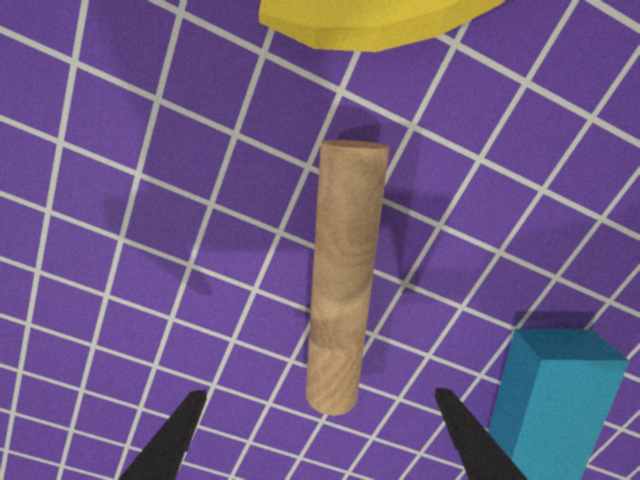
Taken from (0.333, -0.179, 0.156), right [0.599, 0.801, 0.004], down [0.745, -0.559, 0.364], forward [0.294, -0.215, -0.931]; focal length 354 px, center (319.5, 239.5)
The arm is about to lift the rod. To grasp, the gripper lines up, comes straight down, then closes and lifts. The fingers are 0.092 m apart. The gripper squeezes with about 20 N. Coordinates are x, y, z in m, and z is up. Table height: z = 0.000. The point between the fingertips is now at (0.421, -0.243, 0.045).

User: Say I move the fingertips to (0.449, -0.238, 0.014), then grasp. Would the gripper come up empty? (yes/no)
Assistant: no

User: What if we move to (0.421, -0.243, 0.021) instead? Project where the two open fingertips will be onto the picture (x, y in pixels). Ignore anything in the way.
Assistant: (222, 353) and (418, 351)

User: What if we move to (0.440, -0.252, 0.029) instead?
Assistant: (232, 401) and (430, 400)

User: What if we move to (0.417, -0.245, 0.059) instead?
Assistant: (186, 418) and (437, 416)

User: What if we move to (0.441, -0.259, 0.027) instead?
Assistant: (223, 407) and (415, 405)

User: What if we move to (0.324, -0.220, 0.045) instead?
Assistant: (44, 166) and (342, 164)

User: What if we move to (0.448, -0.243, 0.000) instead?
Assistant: (266, 361) and (435, 359)

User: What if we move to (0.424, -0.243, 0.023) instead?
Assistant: (225, 361) and (423, 359)
